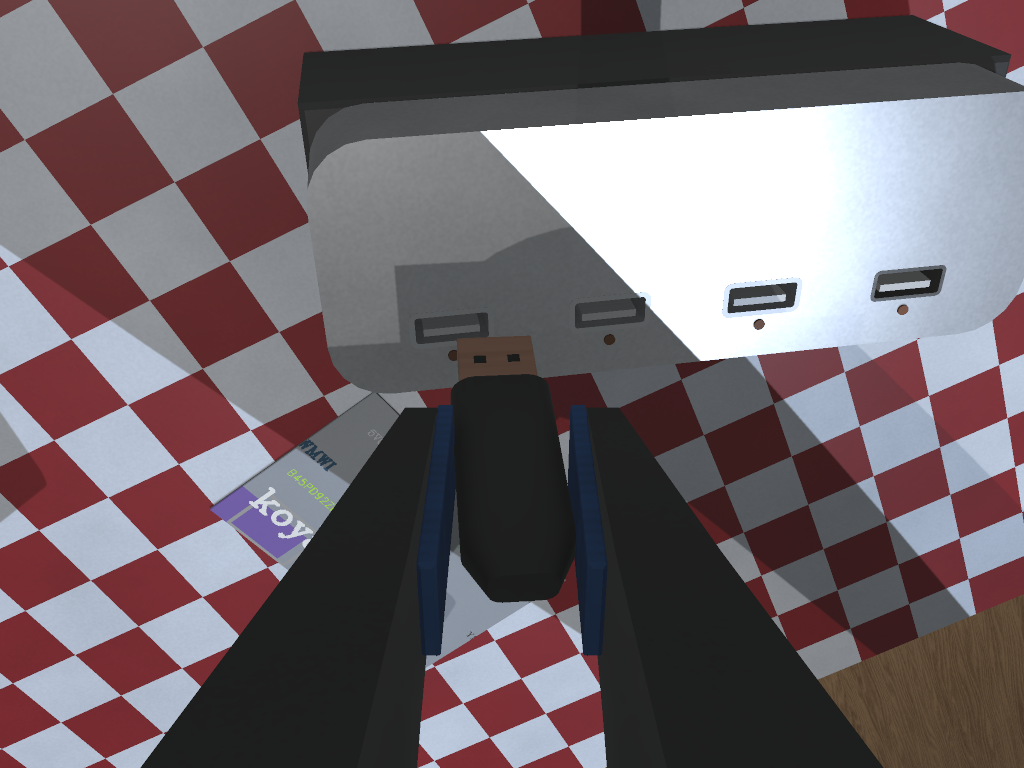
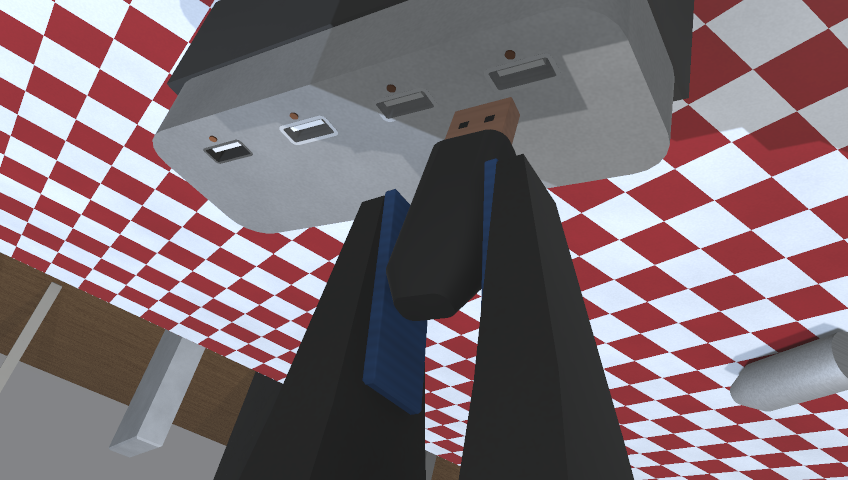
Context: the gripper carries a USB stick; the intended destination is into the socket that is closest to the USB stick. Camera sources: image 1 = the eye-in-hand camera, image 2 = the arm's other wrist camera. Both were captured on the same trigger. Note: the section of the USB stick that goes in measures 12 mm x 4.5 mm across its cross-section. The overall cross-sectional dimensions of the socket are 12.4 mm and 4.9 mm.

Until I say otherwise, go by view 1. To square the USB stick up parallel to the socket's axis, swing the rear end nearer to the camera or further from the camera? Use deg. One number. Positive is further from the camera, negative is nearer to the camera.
-8
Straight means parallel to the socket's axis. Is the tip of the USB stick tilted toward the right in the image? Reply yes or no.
yes
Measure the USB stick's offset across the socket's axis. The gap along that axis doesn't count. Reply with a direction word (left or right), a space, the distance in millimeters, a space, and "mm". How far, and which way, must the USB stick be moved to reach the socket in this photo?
left 6 mm
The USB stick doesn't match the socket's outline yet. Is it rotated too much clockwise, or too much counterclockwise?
It's rotated too much clockwise.
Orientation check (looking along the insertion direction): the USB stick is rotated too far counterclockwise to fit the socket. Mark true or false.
False
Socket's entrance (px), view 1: (452, 328)
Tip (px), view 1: (493, 346)
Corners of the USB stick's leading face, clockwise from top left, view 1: (456, 337), (530, 334), (529, 356), (457, 359)
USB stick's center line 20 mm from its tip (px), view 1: (504, 432)
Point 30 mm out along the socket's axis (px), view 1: (473, 429)
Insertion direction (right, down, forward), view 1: [-0.16, -0.53, 0.83]
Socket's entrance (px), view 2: (522, 74)
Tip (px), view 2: (487, 113)
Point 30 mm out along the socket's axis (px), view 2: (493, 197)
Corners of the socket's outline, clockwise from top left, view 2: (487, 72), (547, 56), (557, 75), (498, 90)
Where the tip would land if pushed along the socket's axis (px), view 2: (495, 82)
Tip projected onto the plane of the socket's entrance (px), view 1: (487, 322)
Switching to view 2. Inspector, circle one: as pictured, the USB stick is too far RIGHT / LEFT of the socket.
Left
